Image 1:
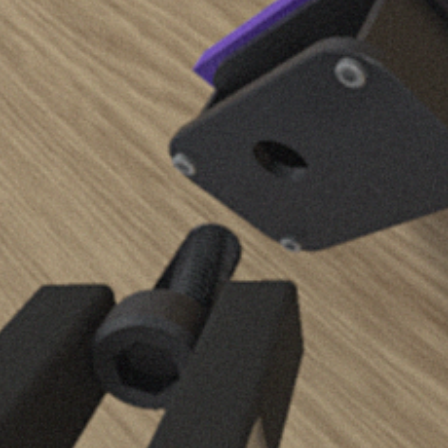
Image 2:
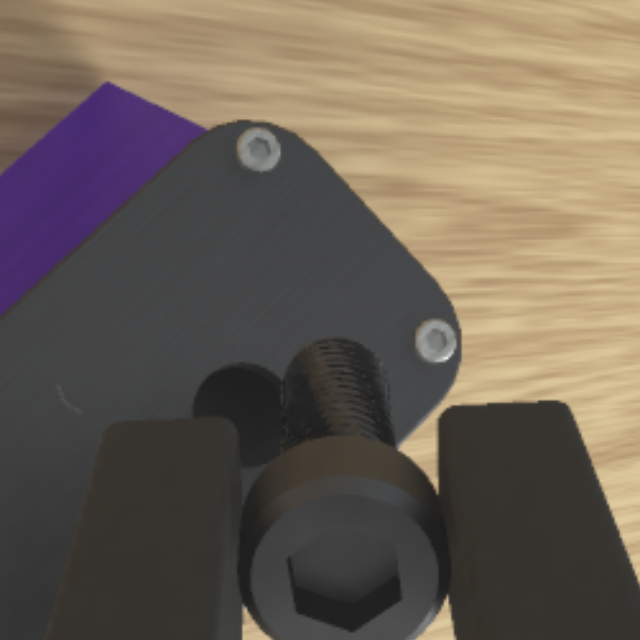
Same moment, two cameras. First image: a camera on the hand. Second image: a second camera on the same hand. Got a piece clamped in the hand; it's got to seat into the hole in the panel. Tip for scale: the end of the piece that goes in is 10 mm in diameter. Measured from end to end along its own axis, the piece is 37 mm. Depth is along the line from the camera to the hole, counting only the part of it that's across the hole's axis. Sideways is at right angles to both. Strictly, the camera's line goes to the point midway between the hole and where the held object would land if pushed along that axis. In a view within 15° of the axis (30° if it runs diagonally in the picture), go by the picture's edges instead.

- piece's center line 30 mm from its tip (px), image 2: (342, 533)
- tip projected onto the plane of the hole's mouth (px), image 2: (275, 416)
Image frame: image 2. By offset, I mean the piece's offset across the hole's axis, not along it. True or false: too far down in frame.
True
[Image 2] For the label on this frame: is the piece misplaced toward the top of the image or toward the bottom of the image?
Bottom
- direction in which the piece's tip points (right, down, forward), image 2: [-0.02, -0.43, 0.90]
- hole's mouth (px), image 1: (280, 161)
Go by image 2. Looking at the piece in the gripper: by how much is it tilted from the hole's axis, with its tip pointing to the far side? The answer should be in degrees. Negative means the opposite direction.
29.4
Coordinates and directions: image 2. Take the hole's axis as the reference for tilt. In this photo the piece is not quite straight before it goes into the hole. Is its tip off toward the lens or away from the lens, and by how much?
Away from the lens, 29.4°
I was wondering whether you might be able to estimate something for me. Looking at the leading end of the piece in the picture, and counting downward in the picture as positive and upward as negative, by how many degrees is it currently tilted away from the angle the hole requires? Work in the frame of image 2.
-19.3°
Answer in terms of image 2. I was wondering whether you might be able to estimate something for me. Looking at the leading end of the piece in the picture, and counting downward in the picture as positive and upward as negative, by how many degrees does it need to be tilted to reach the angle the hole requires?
+19.3°
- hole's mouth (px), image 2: (244, 415)
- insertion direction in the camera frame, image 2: [-0.29, 0.09, 0.95]
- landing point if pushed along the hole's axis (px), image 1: (263, 156)
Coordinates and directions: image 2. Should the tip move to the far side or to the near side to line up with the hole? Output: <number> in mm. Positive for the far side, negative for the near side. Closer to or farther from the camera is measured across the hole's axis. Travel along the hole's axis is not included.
-2.9
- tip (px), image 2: (335, 385)
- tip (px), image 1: (214, 247)
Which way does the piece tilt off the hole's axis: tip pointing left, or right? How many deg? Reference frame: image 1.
left, 0.2°
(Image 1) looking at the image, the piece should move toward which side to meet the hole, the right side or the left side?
the right side
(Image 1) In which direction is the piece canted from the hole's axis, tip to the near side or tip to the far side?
far side
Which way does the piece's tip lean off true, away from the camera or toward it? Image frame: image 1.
Away
